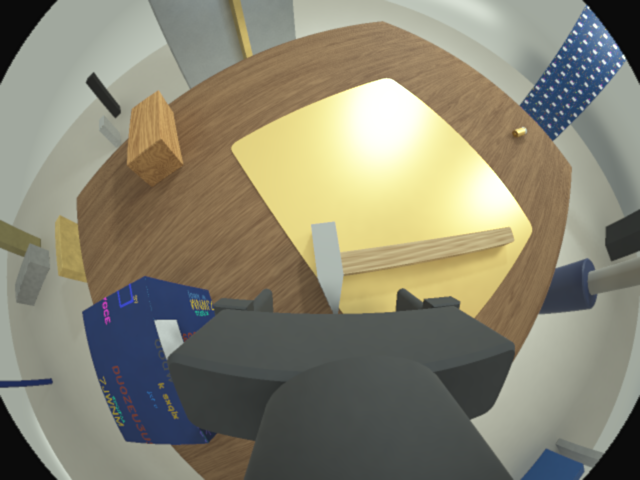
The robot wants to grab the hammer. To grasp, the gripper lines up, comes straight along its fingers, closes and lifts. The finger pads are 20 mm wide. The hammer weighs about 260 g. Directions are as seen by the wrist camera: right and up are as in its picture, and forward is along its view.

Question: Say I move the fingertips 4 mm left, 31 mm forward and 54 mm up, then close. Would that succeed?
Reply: No.

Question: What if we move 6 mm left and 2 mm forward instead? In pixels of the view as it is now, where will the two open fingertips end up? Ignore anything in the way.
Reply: [266, 300] and [387, 300]

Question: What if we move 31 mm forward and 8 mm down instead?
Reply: [281, 300] and [383, 300]

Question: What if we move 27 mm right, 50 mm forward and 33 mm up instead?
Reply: [312, 252] and [405, 252]

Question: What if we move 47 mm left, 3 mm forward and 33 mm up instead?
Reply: [213, 254] and [330, 256]

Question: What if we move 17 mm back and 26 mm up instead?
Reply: [266, 268] and [405, 268]

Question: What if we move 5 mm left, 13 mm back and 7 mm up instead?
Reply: [261, 296] and [395, 296]

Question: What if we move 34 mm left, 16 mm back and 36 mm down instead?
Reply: [226, 351] and [351, 358]

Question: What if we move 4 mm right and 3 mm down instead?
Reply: [278, 305] and [400, 304]
